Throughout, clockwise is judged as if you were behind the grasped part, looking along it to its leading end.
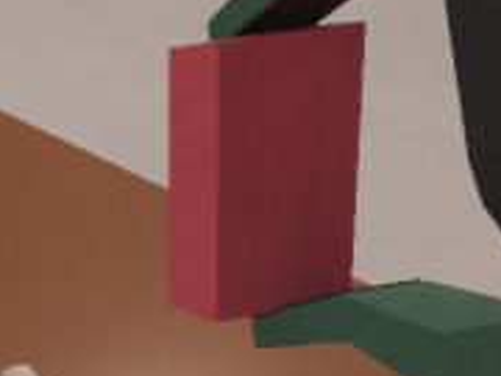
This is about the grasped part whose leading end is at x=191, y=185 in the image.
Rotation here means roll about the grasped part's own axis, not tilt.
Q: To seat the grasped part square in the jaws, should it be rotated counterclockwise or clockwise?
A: Clockwise
